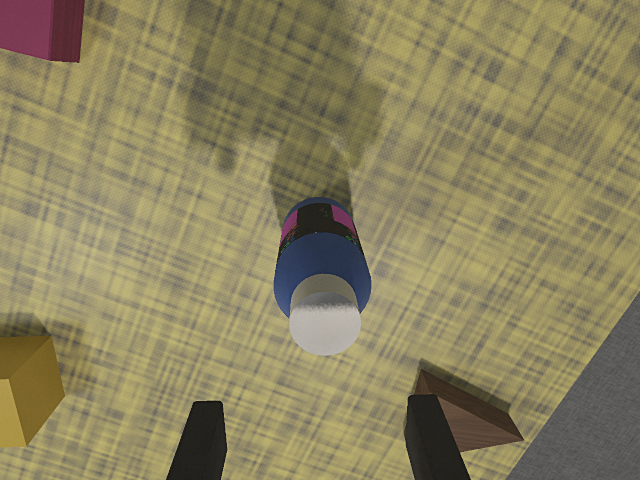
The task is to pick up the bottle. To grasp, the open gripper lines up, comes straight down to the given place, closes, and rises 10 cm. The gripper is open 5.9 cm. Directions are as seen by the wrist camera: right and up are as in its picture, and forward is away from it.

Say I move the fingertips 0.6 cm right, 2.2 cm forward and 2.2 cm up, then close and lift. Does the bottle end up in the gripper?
No
